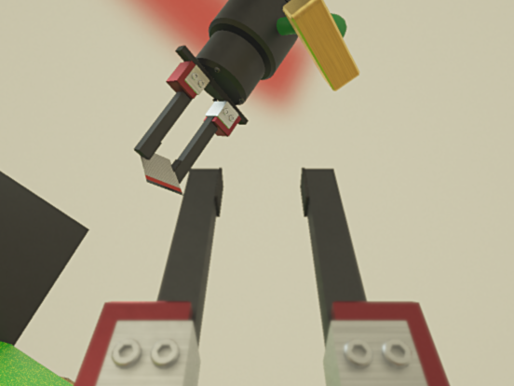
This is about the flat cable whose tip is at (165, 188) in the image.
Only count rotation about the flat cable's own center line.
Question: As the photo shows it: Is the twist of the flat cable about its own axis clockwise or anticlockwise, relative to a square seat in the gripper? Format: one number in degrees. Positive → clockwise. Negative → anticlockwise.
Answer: -18
